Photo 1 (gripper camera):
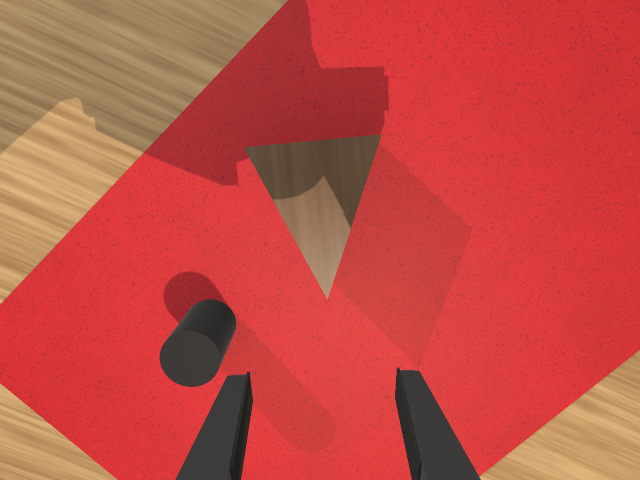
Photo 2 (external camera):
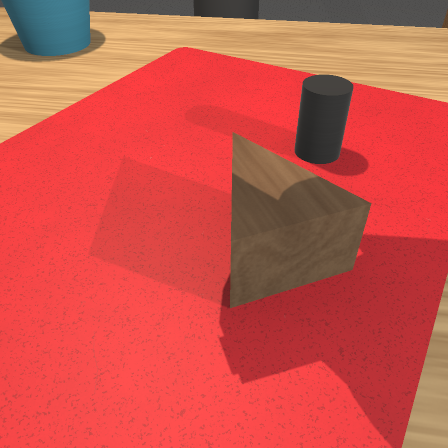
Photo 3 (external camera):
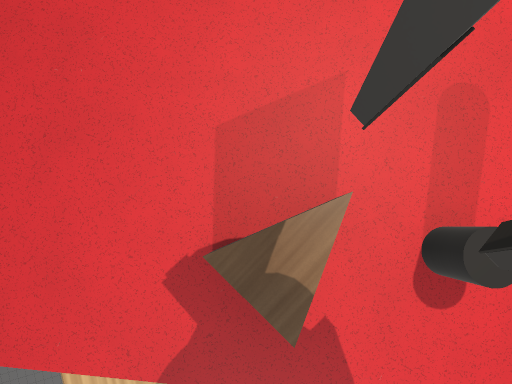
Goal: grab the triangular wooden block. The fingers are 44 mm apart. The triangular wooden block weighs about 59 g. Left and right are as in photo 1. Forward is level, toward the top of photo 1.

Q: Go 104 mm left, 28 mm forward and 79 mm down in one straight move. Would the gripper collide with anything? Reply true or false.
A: false
